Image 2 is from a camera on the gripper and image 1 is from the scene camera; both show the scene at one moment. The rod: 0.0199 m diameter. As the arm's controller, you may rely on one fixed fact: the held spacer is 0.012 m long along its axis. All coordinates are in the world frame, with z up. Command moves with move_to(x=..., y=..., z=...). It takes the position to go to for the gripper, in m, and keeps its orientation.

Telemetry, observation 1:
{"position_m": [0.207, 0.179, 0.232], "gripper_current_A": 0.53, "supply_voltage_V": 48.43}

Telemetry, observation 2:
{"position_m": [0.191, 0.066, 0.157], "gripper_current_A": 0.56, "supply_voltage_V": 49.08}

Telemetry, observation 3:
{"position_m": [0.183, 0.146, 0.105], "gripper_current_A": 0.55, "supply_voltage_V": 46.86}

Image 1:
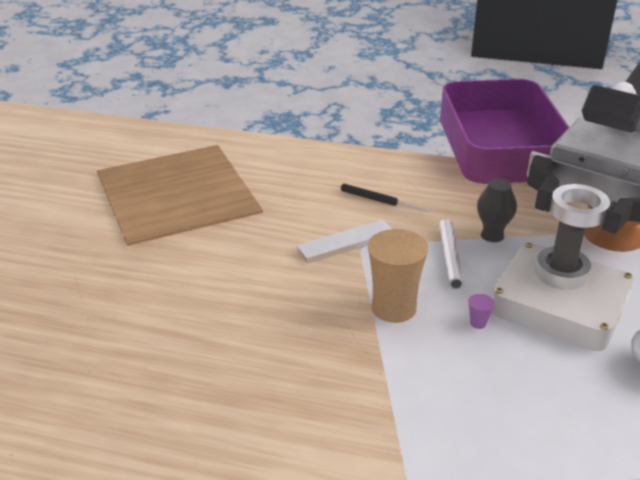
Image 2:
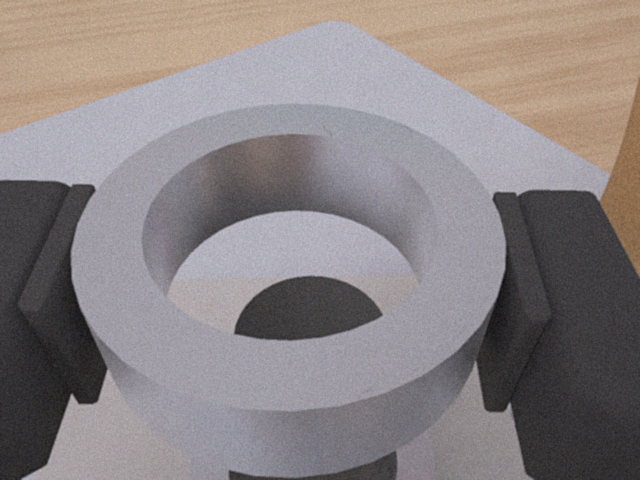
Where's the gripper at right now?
[0.183, 0.146, 0.105]

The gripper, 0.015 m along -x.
move_to(x=0.168, y=0.146, z=0.105)

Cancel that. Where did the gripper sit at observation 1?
[0.207, 0.179, 0.232]

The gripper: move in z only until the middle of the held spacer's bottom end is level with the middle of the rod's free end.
move_to(x=0.183, y=0.146, z=0.095)
